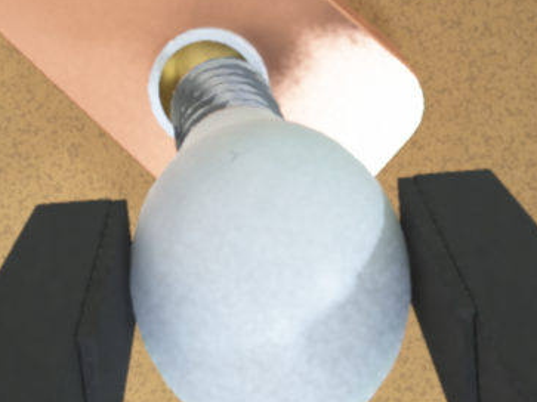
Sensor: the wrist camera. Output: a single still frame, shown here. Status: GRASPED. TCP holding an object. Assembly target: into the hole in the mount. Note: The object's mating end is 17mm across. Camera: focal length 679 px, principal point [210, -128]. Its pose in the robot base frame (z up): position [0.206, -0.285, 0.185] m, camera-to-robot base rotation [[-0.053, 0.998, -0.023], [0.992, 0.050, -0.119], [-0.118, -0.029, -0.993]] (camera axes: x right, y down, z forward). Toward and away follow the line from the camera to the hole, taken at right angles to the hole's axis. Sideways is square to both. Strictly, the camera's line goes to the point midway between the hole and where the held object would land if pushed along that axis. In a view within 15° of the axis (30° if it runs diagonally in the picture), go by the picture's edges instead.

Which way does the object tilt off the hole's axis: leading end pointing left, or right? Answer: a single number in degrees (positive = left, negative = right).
17
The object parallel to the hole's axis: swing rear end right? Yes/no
No
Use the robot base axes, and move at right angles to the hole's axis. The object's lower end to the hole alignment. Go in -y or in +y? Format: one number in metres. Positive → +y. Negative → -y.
-0.0034
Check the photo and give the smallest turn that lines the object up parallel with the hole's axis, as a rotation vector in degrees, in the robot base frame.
[14, -10, 0]
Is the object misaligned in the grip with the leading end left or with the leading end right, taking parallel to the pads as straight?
Left
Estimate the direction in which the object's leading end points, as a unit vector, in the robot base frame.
[-0.17, -0.25, -0.95]
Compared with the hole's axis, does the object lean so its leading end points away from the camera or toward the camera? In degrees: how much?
Toward, 5°
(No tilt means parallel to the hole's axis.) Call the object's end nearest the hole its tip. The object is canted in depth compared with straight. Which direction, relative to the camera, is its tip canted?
Toward the camera
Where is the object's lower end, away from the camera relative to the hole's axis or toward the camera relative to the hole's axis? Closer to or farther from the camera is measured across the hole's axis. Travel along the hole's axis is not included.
Toward
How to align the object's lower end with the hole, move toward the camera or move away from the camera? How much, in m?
Away, 0.0021 m
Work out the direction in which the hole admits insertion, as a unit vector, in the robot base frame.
[0.00, 0.00, -1.00]
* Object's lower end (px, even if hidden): [221, 103]
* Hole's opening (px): [207, 90]
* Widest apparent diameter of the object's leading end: 96 px
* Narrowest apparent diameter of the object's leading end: 87 px
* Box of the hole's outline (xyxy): [158, 40, 258, 141]
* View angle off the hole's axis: 18°
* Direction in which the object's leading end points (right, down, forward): [-0.13, -0.15, 0.98]
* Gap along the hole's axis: 0.0101 m
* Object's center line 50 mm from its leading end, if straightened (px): [164, 278]
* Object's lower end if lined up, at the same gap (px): [200, 109]
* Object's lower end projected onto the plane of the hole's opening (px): [227, 86]
